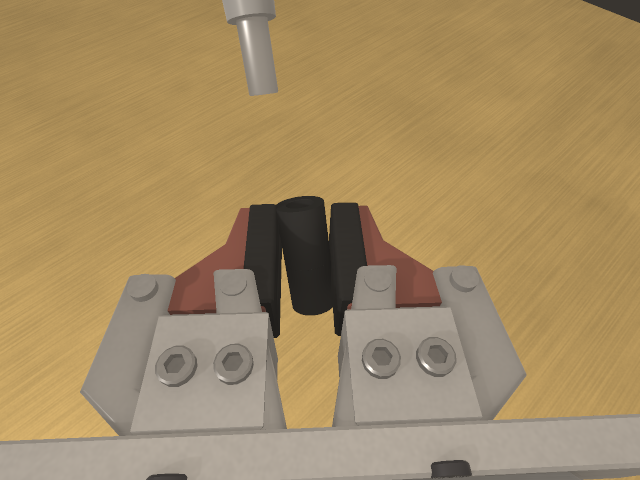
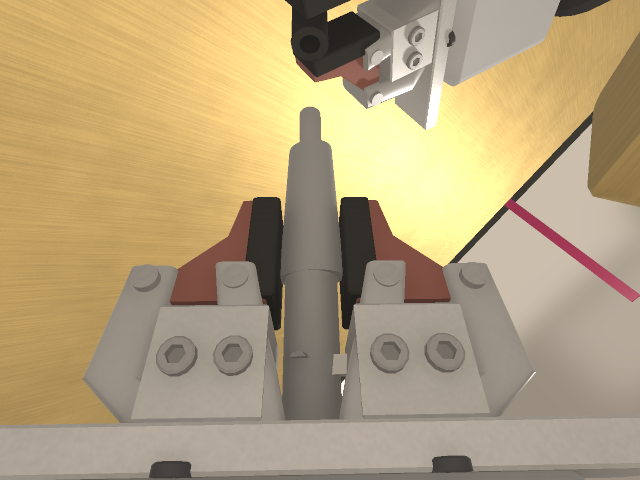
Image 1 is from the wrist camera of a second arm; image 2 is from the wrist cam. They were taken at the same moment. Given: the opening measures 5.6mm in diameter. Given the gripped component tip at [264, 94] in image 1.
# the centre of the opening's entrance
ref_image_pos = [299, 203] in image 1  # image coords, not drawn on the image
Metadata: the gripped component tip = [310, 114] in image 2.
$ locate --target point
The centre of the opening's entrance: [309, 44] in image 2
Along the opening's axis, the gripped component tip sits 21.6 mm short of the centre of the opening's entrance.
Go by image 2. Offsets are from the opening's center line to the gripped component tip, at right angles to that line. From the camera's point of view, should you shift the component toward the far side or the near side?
The near side
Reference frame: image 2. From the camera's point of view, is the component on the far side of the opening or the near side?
The far side
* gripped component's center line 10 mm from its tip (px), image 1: [253, 32]
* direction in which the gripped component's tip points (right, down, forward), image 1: [0.12, 0.91, 0.40]
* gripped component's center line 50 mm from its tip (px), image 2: [311, 304]
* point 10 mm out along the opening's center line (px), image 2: [310, 70]
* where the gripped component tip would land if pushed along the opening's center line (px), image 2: [309, 56]
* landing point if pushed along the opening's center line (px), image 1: [282, 204]
